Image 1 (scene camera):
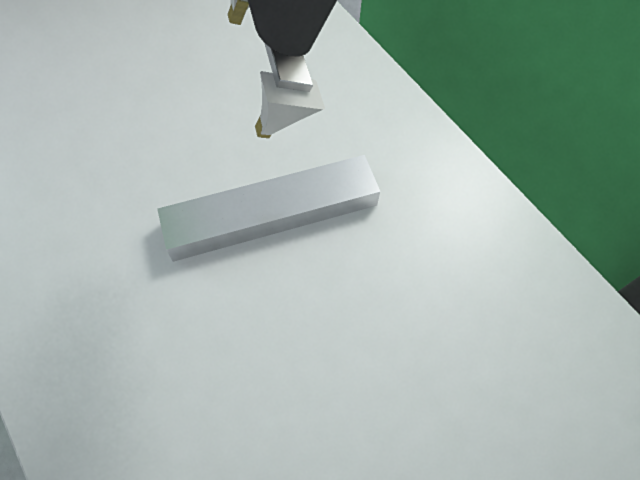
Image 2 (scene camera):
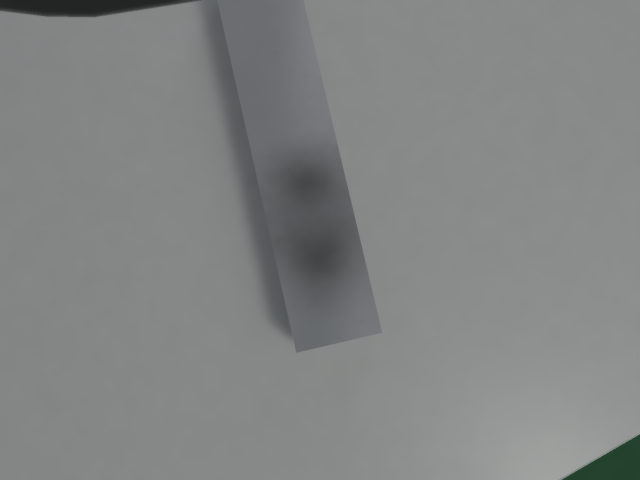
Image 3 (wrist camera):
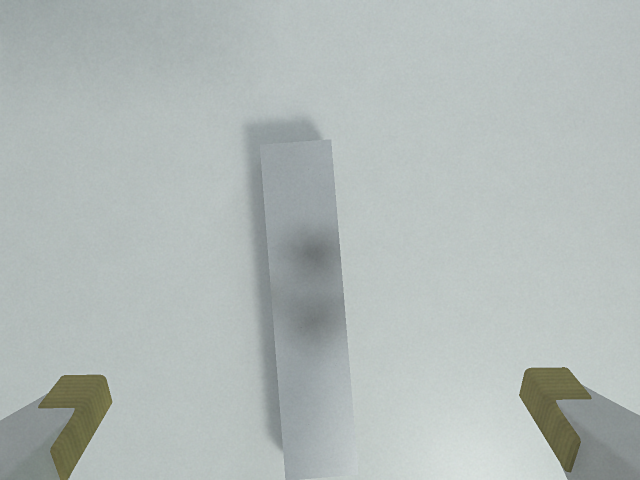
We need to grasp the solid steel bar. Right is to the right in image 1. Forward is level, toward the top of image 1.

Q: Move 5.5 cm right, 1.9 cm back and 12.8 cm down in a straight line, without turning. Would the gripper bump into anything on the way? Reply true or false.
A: false
